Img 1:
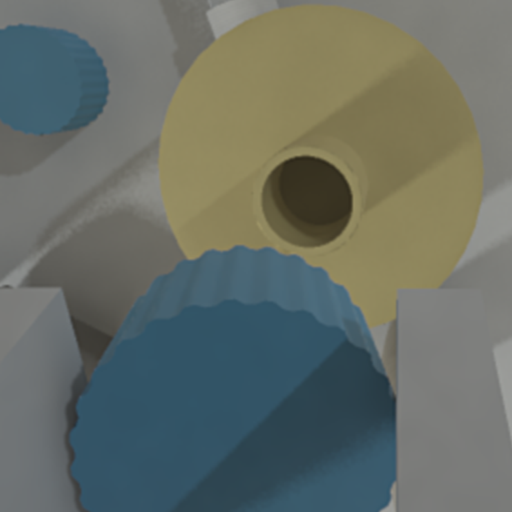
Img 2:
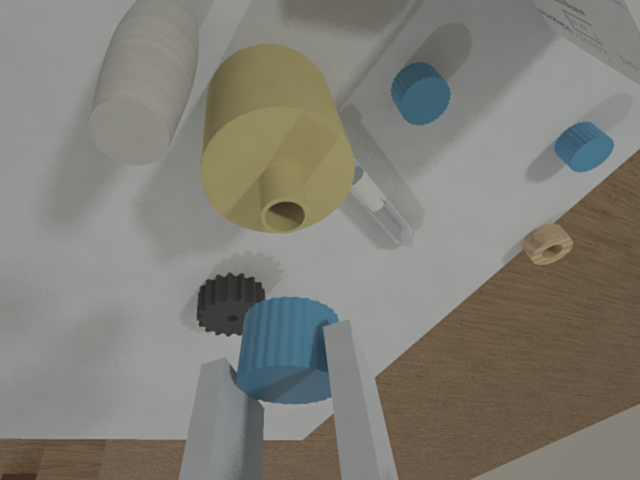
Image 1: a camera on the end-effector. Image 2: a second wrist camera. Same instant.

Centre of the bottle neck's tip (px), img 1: (307, 202)
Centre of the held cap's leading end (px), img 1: (249, 369)
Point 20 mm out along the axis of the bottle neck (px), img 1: (287, 231)
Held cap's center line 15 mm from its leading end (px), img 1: (244, 453)
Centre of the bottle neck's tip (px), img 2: (285, 216)
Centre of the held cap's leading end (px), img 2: (292, 321)
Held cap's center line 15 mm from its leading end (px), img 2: (288, 385)
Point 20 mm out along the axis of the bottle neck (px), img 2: (291, 263)
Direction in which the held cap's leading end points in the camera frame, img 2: [0.01, -0.76, 0.65]
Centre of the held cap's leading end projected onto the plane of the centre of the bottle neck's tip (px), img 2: (277, 201)
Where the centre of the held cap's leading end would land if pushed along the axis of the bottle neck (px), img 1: (308, 251)

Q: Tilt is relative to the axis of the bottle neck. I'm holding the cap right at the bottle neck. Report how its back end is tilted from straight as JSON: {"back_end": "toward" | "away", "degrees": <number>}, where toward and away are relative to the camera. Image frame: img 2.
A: {"back_end": "away", "degrees": 3}

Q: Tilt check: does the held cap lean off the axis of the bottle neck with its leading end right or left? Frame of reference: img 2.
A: Right

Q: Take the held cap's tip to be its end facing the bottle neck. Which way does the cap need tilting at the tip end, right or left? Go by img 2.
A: Left

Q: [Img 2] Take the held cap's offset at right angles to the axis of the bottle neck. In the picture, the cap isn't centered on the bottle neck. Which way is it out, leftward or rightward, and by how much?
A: Leftward, 1.8 mm

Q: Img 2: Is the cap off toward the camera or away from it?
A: toward

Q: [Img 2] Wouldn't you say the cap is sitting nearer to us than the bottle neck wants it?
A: Yes
